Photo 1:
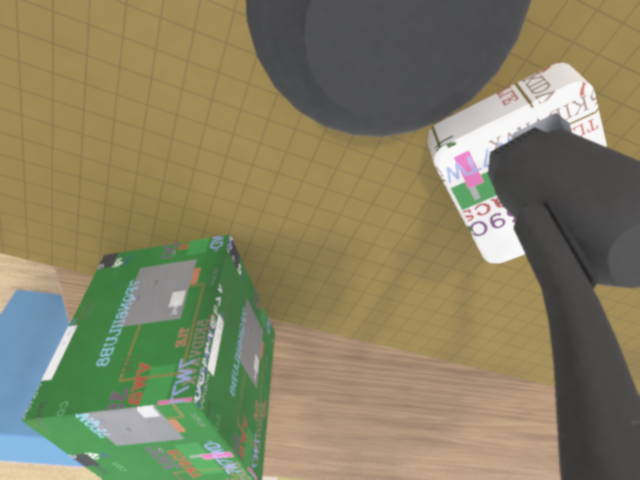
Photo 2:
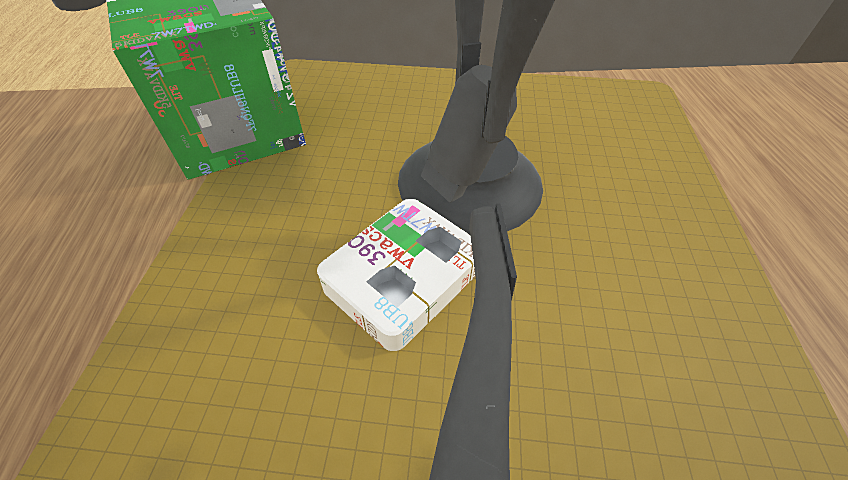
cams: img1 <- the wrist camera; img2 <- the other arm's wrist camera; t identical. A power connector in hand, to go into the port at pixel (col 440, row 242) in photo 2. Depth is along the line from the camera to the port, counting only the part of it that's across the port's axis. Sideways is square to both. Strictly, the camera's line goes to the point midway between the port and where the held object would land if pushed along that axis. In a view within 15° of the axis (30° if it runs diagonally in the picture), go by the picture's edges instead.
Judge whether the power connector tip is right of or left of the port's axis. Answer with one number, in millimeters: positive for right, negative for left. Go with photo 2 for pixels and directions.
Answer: 0
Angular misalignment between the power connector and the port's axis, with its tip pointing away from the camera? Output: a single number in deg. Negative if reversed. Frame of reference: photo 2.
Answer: -2
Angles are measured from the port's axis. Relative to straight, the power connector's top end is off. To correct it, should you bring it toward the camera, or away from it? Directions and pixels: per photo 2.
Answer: toward
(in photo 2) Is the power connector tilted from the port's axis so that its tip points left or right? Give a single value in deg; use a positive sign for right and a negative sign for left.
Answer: -16
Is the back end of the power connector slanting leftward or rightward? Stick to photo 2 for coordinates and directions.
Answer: It slants rightward.
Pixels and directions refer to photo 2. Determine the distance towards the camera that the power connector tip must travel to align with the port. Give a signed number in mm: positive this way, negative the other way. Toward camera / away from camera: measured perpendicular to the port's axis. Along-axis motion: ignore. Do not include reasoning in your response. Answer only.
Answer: 16
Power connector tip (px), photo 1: [520, 160]
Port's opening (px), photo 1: [539, 140]
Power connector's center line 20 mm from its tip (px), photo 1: [558, 185]
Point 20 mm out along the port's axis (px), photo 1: [564, 176]
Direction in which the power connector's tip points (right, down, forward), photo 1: [-0.07, -0.45, 0.89]
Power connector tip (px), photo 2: [445, 184]
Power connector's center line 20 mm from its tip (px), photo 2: [461, 149]
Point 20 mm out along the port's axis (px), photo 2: [442, 212]
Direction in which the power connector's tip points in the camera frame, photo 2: [-0.29, 0.61, 0.74]
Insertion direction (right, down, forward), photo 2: [-0.01, 0.63, 0.78]
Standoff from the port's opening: 21 mm
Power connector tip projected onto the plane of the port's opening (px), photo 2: [443, 216]
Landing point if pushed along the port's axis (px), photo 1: [497, 123]
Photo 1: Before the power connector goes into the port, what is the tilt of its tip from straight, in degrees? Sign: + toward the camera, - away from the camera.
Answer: -9°
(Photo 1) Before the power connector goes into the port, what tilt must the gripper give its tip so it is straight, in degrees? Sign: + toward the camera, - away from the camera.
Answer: +9°
